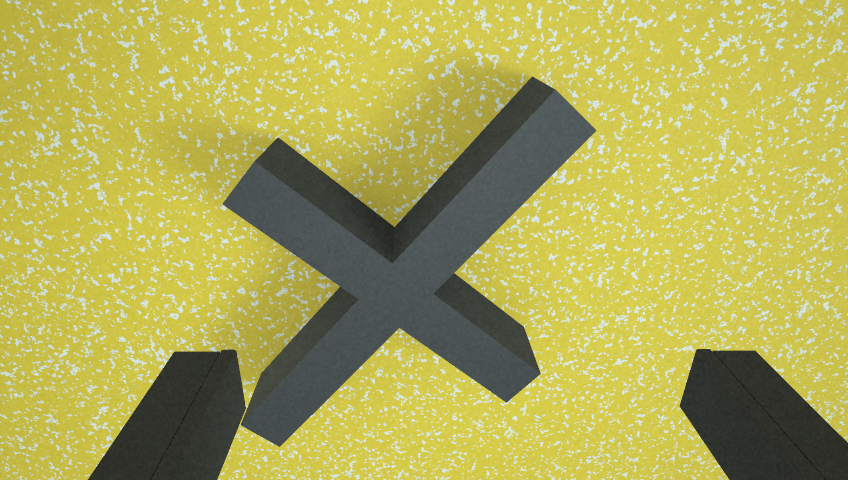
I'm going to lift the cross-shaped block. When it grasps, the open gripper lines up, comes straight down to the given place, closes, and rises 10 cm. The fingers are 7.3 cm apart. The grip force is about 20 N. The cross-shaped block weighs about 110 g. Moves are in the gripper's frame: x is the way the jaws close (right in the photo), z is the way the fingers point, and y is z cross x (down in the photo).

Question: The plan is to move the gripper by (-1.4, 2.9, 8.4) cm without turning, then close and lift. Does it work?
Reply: Yes
